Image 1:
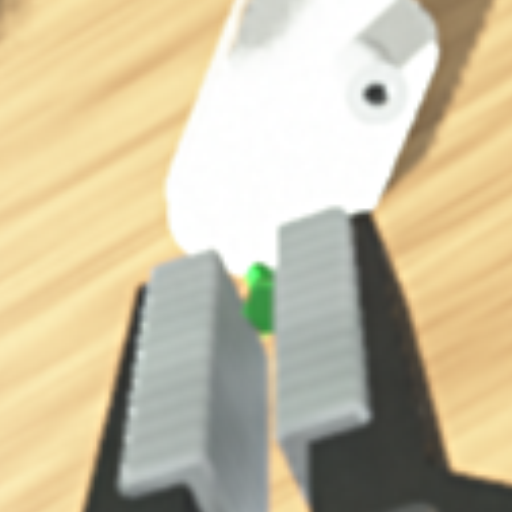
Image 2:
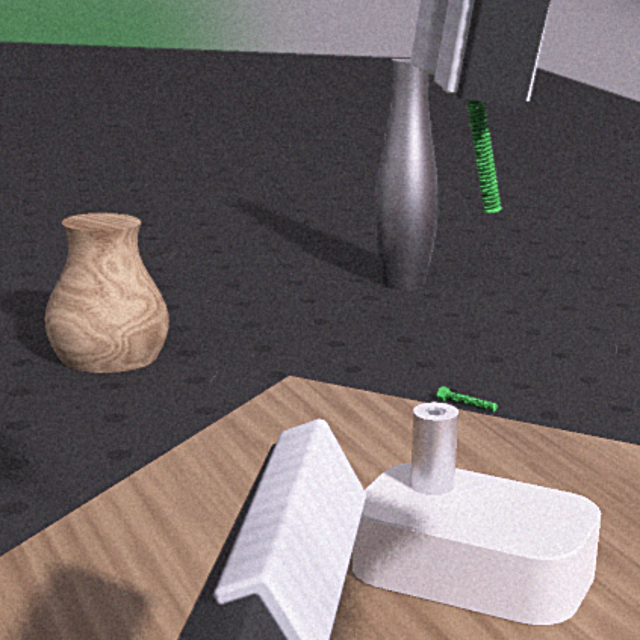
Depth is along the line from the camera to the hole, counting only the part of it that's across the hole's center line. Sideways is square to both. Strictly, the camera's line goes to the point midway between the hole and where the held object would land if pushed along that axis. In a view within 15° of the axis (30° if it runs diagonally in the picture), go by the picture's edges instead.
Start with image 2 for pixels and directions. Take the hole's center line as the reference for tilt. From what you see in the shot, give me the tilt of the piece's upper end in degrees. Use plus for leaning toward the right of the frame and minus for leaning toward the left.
-12°
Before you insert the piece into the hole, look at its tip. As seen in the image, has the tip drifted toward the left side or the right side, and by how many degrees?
The right side, 12 degrees
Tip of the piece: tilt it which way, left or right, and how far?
12° to the left
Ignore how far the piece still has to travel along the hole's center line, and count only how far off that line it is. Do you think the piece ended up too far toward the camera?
Yes
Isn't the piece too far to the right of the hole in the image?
Yes
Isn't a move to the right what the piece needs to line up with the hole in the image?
No
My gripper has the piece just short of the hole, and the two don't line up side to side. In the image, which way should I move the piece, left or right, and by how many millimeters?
Left, 8 mm
